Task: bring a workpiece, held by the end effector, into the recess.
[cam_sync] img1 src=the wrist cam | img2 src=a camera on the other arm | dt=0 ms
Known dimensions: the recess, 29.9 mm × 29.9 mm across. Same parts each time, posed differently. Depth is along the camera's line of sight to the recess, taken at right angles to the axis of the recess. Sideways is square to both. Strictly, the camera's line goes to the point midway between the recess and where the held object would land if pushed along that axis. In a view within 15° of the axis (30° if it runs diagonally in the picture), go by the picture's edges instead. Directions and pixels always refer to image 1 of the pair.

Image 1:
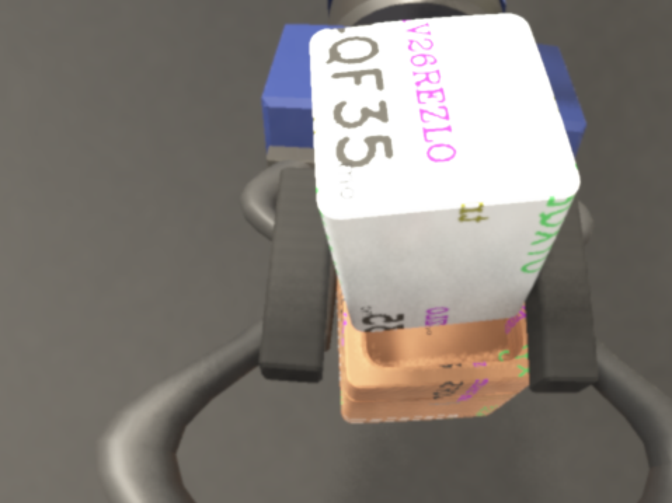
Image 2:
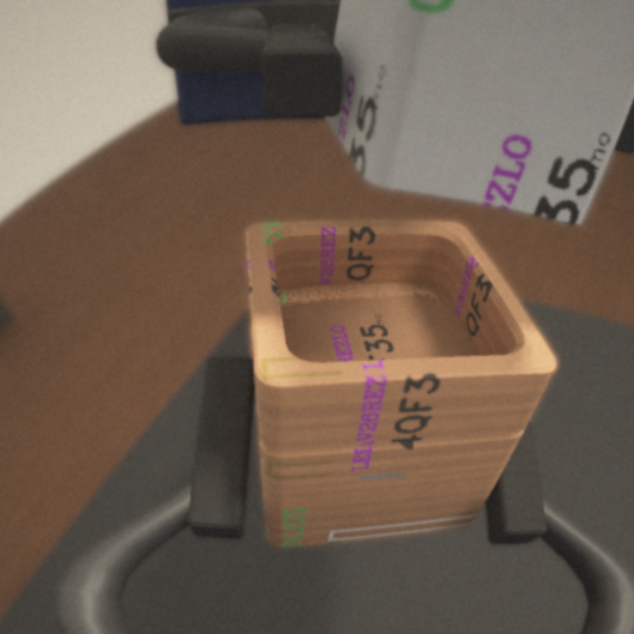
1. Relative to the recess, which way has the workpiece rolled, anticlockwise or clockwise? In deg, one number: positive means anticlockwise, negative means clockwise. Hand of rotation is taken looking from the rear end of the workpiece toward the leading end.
1
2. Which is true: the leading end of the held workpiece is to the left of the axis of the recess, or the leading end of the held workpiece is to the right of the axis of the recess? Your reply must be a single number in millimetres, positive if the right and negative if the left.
-5
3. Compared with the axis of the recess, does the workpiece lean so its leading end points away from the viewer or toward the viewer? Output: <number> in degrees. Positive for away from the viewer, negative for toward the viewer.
3
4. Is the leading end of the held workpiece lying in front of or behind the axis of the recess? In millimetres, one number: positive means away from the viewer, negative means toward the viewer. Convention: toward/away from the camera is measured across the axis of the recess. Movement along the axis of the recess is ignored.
-3
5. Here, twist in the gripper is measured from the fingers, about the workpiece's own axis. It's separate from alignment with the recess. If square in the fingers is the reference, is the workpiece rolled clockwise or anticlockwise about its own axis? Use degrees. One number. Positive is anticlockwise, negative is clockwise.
7
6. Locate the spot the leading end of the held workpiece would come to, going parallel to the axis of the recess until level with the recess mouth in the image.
[413, 289]
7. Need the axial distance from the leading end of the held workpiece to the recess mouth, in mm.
18 mm

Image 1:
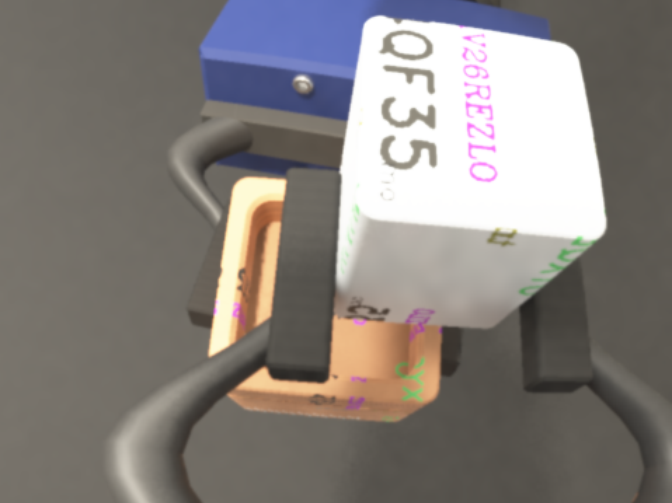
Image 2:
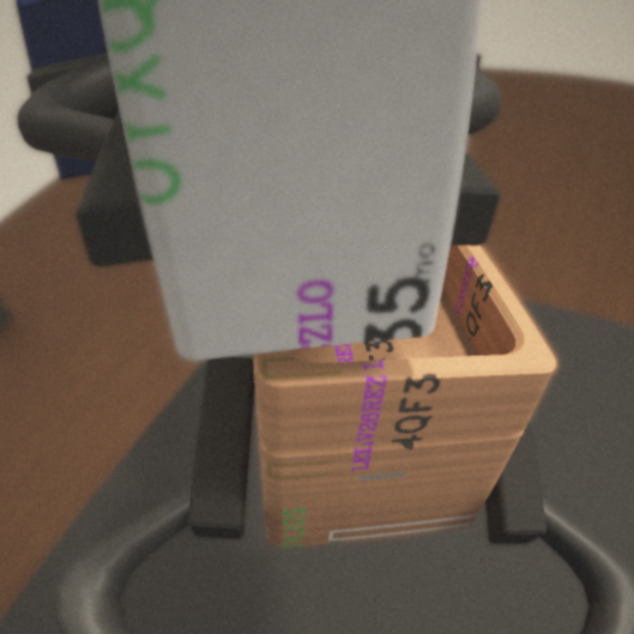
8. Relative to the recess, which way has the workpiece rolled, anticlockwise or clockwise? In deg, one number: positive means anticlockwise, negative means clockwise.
1
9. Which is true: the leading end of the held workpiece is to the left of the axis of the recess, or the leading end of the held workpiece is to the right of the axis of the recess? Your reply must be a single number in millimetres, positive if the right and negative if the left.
12
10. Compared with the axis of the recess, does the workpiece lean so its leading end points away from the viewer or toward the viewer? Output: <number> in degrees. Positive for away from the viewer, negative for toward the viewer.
-2
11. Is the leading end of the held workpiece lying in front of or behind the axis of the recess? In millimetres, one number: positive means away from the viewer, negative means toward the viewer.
9
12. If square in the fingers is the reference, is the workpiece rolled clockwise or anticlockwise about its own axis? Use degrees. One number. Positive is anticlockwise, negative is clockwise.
0
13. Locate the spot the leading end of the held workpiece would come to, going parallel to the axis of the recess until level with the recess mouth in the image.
[412, 256]
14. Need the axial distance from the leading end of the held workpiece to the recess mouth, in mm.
6 mm

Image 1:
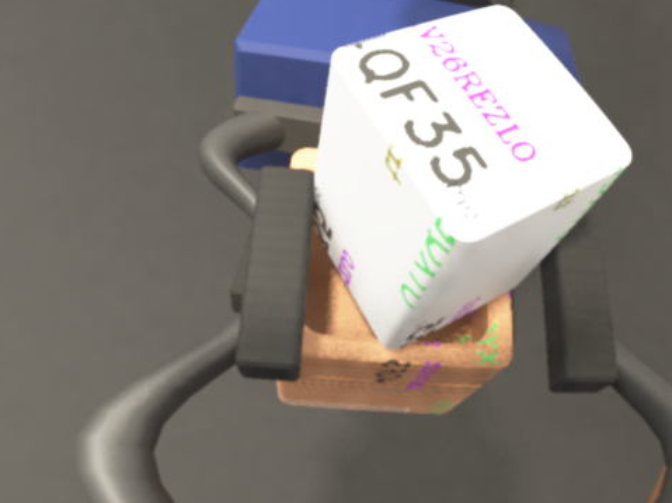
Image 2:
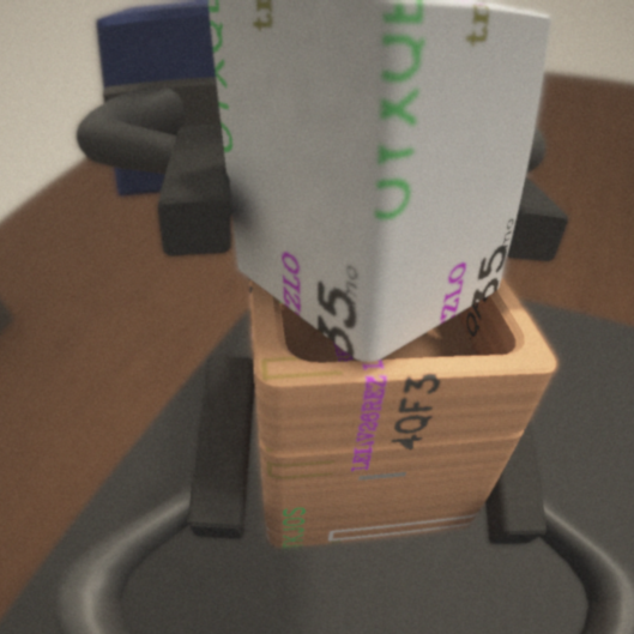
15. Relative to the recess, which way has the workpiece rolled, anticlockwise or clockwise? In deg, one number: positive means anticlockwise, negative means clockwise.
32
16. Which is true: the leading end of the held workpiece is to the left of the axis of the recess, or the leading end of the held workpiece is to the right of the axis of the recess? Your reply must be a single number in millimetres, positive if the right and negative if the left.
2
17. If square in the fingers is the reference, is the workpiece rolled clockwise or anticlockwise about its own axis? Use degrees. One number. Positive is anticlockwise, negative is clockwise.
32
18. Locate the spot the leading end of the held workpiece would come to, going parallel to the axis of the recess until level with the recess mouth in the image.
[414, 251]
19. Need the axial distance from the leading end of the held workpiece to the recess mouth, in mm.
1 mm

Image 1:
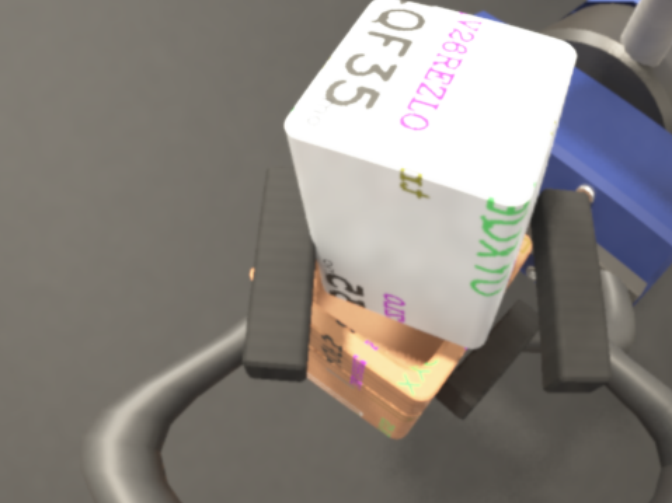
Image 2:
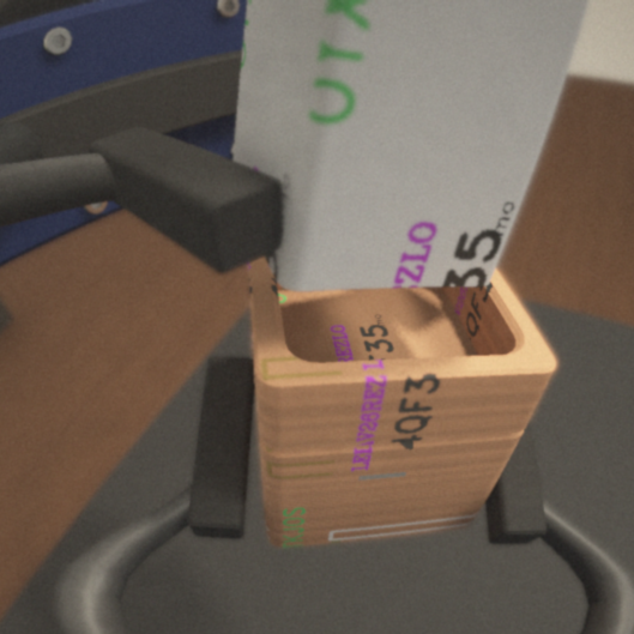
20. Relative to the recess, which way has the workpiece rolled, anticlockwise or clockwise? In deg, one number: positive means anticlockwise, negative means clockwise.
11
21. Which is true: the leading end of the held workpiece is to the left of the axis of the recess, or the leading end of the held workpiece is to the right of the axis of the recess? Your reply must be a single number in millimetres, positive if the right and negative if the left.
5
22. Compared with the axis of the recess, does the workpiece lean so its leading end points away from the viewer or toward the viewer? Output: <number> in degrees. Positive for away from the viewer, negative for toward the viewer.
-2
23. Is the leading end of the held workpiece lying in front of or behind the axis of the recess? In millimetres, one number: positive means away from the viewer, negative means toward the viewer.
-2
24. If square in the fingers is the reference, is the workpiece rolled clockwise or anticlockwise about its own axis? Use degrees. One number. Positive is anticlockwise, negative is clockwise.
-23
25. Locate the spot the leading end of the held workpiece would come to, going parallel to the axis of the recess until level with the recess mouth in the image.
[422, 273]
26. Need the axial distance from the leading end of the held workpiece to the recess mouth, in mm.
8 mm
